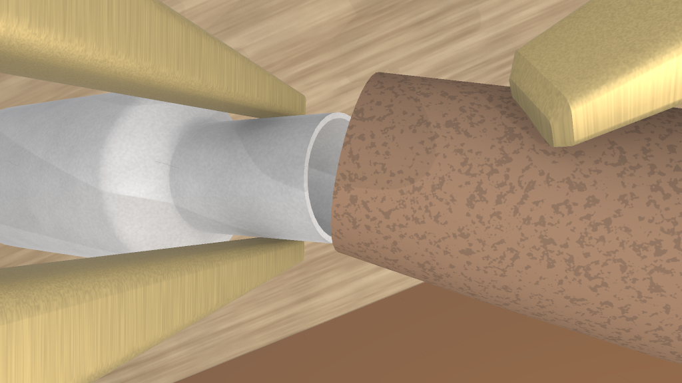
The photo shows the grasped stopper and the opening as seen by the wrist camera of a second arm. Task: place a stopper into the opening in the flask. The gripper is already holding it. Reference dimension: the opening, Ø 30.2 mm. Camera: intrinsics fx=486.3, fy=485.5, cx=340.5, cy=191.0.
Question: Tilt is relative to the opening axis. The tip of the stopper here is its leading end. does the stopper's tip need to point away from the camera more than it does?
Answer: yes

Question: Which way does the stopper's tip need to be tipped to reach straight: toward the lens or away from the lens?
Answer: Away from the lens, by 17°.

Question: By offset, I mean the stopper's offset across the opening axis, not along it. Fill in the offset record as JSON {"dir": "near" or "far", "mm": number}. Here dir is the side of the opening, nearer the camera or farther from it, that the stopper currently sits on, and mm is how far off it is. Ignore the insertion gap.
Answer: {"dir": "near", "mm": 41.7}

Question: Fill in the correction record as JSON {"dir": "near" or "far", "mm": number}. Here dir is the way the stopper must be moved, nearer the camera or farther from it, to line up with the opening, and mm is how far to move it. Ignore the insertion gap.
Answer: {"dir": "far", "mm": 41.7}

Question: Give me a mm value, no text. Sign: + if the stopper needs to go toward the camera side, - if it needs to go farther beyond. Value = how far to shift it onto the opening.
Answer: -41.7

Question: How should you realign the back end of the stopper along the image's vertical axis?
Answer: Tilt it up

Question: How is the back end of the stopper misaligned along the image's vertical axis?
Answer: Tilted down

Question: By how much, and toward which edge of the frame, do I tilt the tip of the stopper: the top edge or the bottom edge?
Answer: 13° toward the bottom edge

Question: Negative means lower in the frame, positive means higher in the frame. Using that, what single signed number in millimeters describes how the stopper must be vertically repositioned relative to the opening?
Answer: -2.7 mm

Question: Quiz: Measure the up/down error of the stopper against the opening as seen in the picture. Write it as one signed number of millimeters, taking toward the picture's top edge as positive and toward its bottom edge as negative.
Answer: +2.7 mm

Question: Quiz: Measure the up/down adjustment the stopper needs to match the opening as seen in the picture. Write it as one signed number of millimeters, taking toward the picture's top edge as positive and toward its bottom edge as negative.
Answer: -2.7 mm
